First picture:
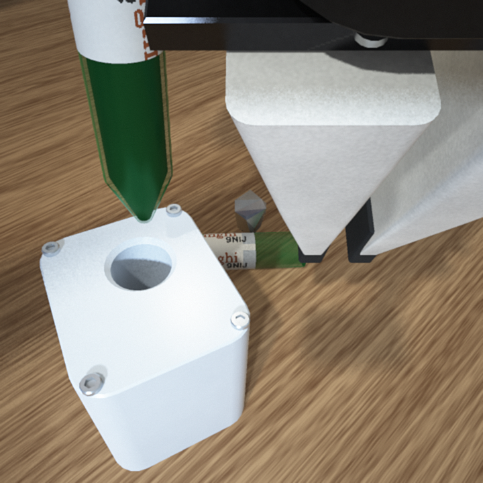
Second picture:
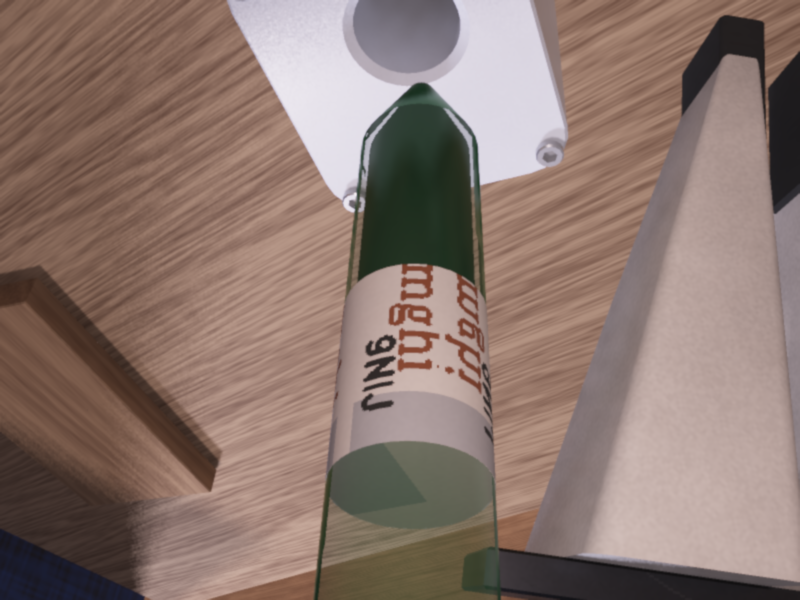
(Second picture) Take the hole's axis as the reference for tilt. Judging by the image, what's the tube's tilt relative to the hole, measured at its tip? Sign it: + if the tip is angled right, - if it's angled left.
-2°
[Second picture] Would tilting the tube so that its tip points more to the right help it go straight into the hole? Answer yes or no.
yes
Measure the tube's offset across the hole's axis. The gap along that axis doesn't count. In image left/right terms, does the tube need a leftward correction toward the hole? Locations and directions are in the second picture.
Yes
